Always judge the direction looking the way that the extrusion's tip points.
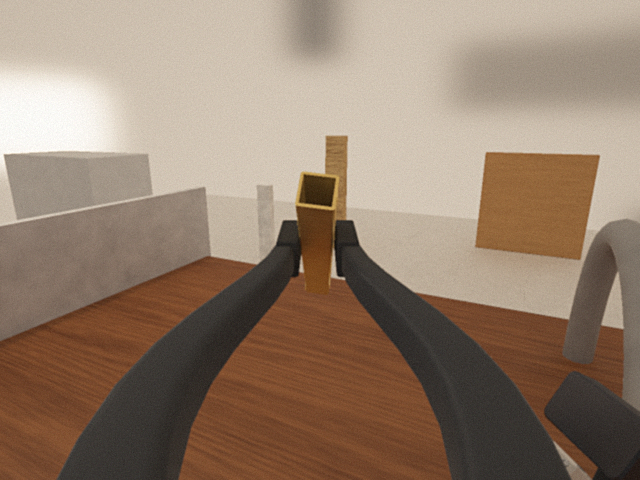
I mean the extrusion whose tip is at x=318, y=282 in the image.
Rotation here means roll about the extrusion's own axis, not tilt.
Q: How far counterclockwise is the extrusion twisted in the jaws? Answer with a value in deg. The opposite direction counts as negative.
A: -8.0
